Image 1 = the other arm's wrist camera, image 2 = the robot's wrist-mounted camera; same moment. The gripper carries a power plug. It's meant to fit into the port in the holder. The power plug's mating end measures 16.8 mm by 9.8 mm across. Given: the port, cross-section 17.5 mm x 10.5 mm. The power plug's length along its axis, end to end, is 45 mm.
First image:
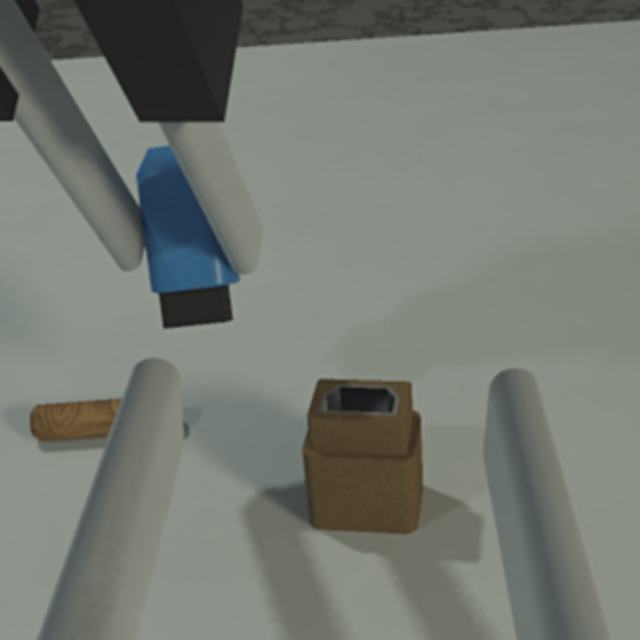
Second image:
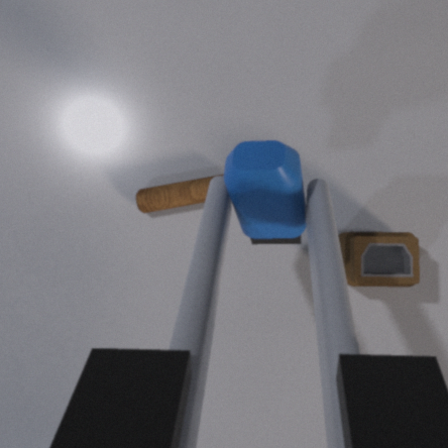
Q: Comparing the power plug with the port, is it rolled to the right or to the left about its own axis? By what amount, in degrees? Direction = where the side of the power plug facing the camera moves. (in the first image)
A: left, 1 degree

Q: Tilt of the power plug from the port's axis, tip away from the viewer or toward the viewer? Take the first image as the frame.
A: toward

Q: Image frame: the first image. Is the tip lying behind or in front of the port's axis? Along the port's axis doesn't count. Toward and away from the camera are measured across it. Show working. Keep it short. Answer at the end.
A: The first image: tip at (200, 324), port at (360, 399)
The second image: tip at (277, 231), port at (386, 260)
Let g be the gap along the axis, d the offset away from the first image's camera, and s the offset to the right in the first image
s ≈ -37.6 mm
In the first image it looks 21.7 mm out along the axis: 0.82 g + 0.57 d + 0.04 s = 21.7
In the second image it looks -3.7 mm across the axis (down is positive): -0.92 d - 0.39 s = -3.7
Solving: g = 14.4 mm, d = 20.0 mm
Final answer: behind
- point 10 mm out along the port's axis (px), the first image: (357, 365)
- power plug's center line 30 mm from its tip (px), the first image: (185, 205)
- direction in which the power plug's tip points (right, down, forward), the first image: [0.12, 0.99, 0.09]
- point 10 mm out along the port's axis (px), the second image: (393, 261)
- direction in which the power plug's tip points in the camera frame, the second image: [0.11, 0.56, 0.82]
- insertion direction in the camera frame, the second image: [-0.01, 0.13, 0.99]
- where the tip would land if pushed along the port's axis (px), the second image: (276, 232)
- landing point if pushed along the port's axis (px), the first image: (208, 372)
